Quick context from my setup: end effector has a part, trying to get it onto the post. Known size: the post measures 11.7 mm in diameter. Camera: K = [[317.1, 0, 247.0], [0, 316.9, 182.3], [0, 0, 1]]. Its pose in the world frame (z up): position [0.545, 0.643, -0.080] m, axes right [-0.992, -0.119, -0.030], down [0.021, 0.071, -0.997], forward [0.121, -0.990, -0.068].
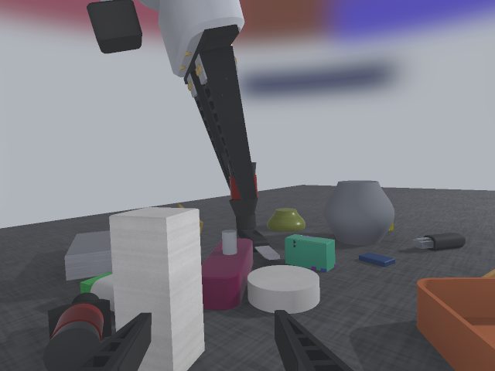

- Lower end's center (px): (246, 227)
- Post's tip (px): (229, 231)
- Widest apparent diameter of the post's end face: 14 px
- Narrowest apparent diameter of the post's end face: 3 px
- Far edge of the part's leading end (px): (246, 226)
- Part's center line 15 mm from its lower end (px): (245, 209)
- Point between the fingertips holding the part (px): (244, 197)
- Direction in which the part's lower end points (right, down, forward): [0.06, 1.00, 0.02]
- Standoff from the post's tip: 2 mm
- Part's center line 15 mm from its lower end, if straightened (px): (245, 209)
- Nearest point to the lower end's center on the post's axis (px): (229, 228)
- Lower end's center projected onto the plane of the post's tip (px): (246, 230)

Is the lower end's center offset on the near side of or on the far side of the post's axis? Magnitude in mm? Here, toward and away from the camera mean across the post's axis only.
Unclear from this view: somewhere between 9 mm to the near side and 7 mm to the far side. A closer look or another angle would help.

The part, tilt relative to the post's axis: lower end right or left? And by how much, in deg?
Right, 2°

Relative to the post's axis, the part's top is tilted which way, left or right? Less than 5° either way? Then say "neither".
neither

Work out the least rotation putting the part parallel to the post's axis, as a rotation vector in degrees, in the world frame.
[-2, -2, 0]

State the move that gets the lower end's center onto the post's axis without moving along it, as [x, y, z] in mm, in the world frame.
[13.7, 4.1, 0.0]

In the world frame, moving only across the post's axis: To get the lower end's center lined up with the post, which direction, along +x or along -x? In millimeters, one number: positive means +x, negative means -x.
14
